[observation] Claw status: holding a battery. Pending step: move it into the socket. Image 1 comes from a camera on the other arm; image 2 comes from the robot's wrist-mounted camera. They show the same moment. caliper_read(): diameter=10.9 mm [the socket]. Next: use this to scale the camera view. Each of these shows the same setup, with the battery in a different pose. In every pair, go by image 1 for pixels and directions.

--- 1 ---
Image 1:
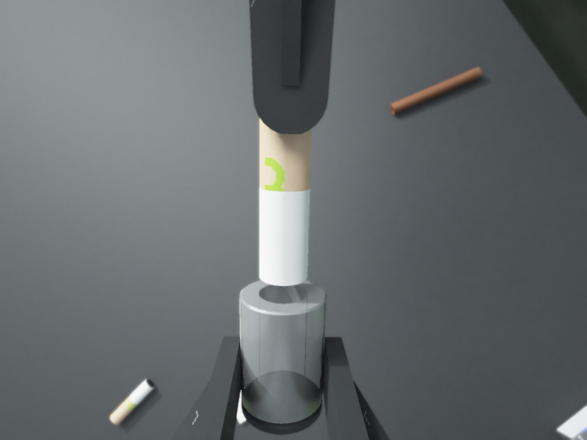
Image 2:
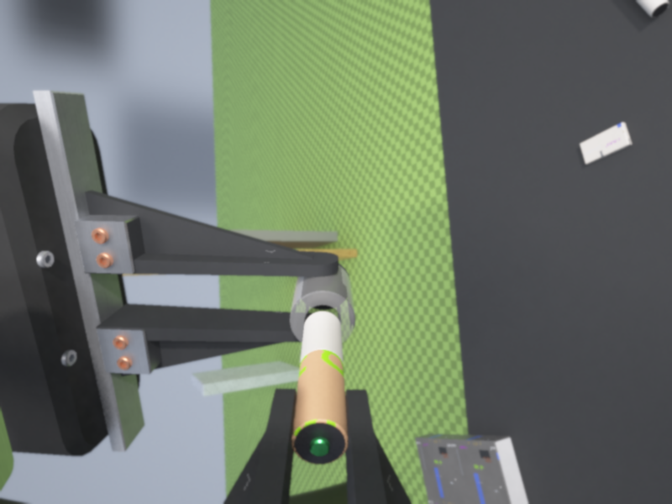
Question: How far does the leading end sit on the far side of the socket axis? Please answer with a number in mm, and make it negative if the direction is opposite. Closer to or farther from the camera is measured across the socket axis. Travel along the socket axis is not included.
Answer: 0.0
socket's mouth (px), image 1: [283, 292]
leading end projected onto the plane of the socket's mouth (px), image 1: [283, 292]
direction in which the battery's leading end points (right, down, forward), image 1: [-0.02, 0.98, 0.22]
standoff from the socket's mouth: 3.6 mm

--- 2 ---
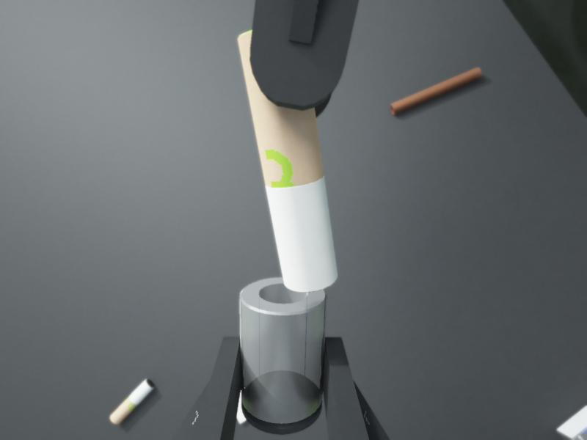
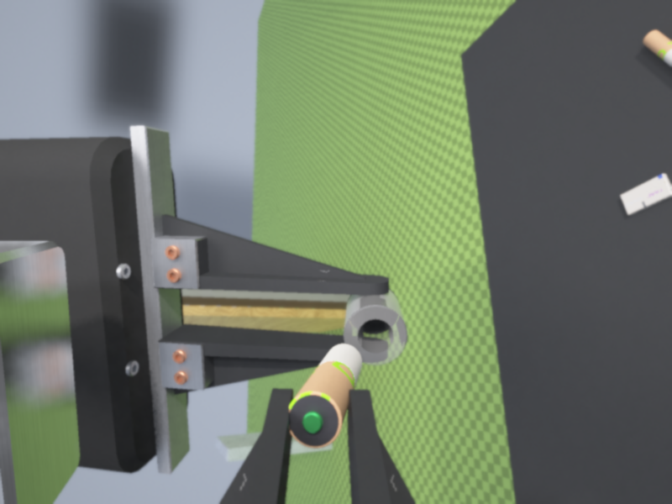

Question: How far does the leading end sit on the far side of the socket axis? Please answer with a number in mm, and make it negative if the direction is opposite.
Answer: -9.0
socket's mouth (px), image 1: [283, 292]
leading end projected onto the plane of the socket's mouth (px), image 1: [309, 312]
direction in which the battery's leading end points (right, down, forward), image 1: [0.16, 0.94, 0.31]
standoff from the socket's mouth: 7.0 mm

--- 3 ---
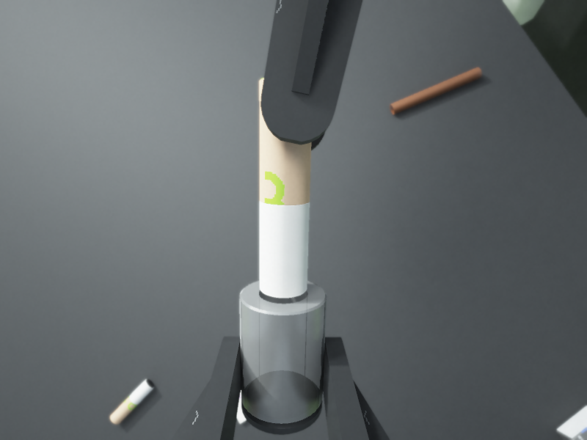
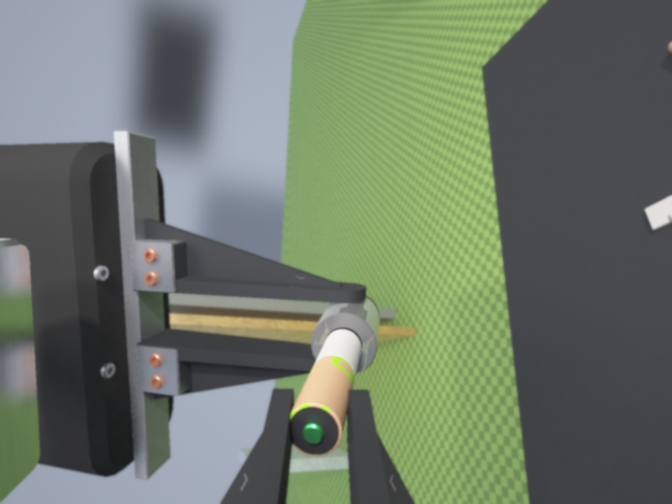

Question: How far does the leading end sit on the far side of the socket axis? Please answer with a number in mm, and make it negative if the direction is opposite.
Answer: 0.0
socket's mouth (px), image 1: [283, 292]
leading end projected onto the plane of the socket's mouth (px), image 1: [283, 292]
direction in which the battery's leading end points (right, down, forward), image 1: [-0.02, 0.97, 0.23]
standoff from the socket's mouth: 0.9 mm

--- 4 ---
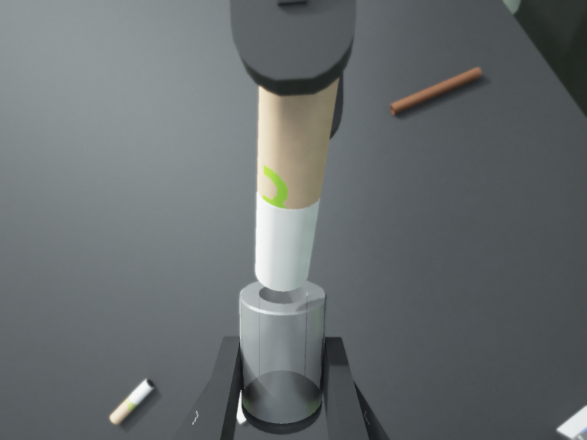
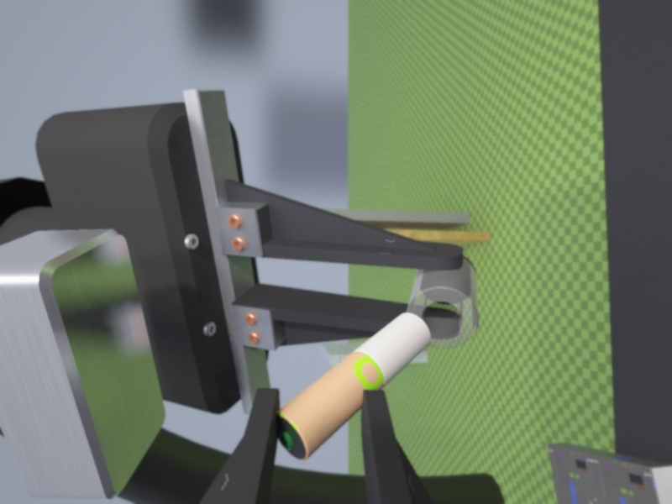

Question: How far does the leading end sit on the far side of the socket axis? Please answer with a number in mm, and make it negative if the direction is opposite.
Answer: -6.7
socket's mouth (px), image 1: [283, 292]
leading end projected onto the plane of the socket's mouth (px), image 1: [281, 306]
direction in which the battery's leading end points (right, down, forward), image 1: [-0.08, 0.77, 0.63]
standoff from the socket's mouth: 7.5 mm

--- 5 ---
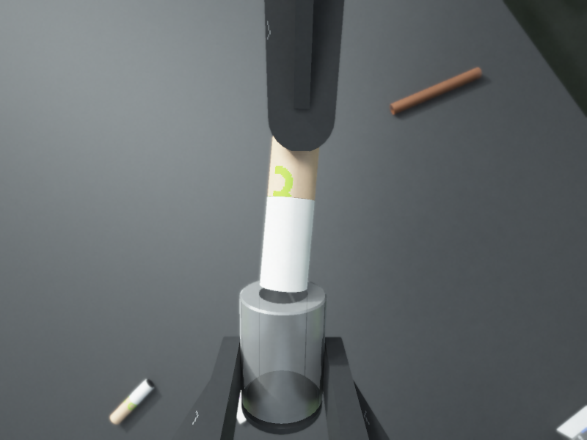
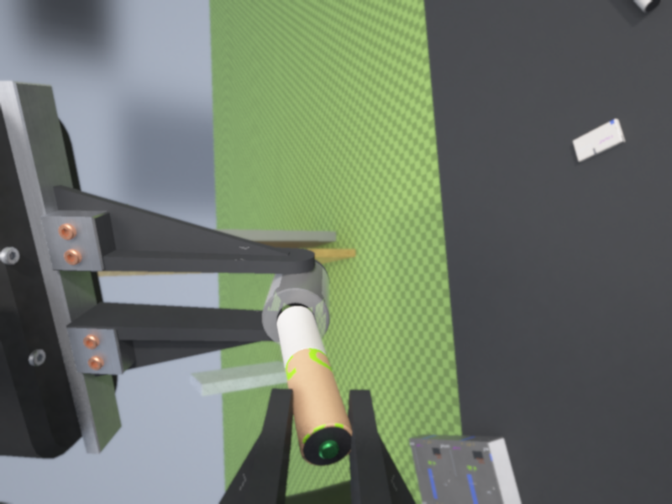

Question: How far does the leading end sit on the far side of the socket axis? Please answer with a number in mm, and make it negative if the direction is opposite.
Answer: 0.1
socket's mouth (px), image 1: [283, 292]
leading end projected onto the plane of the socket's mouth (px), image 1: [283, 292]
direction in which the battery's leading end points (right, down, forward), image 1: [-0.09, 1.00, 0.01]
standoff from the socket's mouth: 1.2 mm
